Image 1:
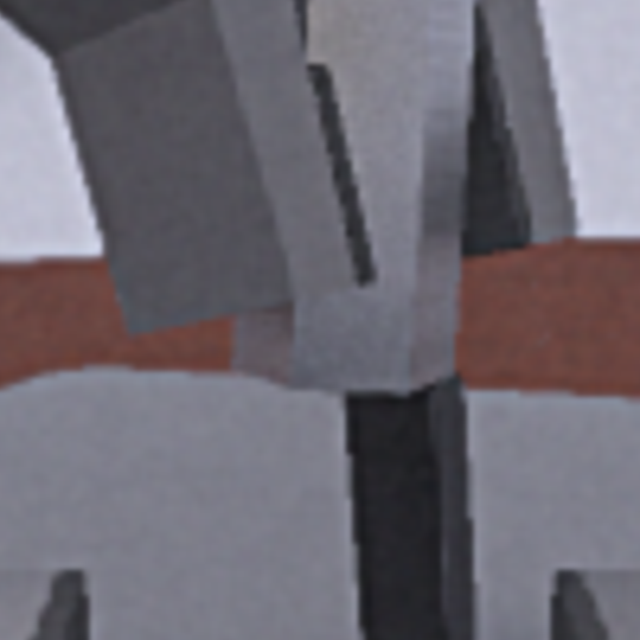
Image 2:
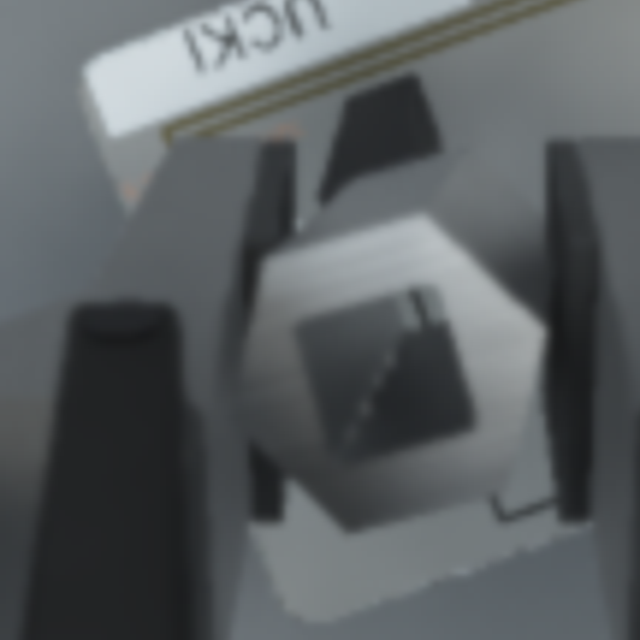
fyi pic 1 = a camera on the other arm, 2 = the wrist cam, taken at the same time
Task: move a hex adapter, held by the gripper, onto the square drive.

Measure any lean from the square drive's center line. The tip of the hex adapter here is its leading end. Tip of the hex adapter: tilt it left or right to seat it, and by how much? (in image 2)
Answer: Left by 6°

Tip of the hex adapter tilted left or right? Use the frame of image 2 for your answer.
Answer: Right

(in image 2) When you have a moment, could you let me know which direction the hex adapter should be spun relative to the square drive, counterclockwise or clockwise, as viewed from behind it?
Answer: Counterclockwise

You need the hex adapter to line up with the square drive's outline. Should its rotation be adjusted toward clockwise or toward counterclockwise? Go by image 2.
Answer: It should be adjusted toward counterclockwise.

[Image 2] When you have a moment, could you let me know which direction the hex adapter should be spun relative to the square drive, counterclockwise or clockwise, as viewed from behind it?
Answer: Counterclockwise

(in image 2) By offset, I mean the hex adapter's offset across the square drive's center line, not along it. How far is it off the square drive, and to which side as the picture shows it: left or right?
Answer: 5.2 mm to the right

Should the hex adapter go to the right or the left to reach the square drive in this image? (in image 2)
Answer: The left

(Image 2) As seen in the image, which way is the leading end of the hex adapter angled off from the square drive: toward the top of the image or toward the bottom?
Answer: bottom

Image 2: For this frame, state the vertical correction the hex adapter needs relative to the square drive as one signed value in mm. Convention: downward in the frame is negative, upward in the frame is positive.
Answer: +3.1 mm

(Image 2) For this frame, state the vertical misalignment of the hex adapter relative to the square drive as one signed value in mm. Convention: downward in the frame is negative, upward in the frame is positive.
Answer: -3.1 mm

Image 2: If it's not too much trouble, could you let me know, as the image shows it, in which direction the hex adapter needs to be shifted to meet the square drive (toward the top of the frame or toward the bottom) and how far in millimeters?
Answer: Toward the top of the frame, 3.1 mm
